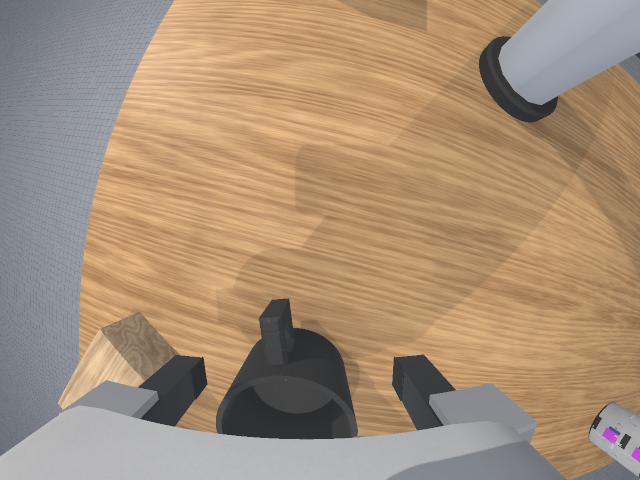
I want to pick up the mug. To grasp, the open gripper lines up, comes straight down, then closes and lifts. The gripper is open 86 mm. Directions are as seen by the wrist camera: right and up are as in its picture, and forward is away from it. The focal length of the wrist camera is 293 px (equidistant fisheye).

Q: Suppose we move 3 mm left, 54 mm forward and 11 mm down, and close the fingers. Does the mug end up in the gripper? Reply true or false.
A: true
